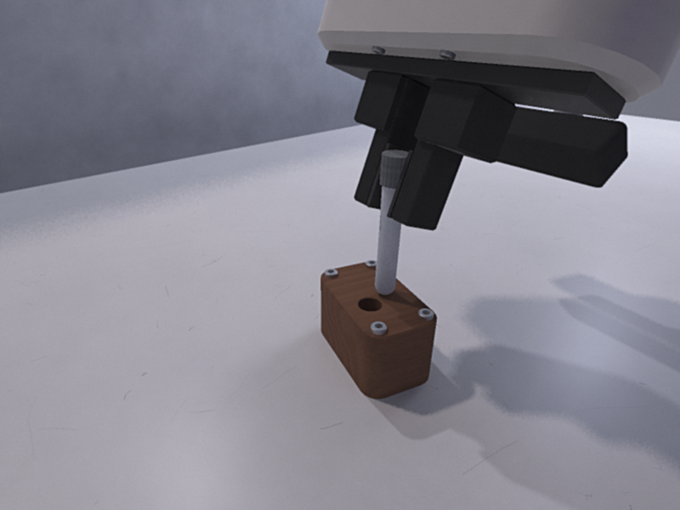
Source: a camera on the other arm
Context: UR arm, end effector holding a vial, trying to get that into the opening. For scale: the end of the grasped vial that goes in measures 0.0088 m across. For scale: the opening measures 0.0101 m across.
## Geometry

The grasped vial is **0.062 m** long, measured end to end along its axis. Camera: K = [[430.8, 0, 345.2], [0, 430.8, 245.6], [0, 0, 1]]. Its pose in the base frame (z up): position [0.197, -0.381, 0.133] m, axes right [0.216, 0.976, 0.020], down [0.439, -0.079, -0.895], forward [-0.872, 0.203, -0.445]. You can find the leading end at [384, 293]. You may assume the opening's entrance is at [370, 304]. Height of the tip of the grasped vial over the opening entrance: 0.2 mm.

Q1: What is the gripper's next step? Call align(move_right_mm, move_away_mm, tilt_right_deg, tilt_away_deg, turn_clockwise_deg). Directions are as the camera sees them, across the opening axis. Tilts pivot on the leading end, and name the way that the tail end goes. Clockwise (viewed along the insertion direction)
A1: align(-5.7, -9.0, -1, 1, 0)
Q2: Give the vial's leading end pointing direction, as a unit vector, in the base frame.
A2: [-0.02, -0.01, -1.00]
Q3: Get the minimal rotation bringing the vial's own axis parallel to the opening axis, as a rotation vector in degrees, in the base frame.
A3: [0, -1, 0]
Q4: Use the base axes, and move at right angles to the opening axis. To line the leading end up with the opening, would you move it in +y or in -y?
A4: -y
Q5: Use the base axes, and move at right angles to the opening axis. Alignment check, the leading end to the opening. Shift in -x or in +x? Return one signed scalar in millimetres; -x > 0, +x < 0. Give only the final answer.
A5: -6.8
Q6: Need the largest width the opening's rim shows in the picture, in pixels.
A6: 24 px
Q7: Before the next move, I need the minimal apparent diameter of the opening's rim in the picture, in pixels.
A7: 14 px
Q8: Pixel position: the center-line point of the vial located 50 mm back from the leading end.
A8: [394, 183]
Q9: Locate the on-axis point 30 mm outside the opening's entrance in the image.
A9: [373, 239]
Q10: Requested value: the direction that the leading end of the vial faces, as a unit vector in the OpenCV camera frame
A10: [-0.03, 0.89, 0.46]
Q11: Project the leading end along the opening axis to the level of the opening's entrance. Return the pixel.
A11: [384, 293]
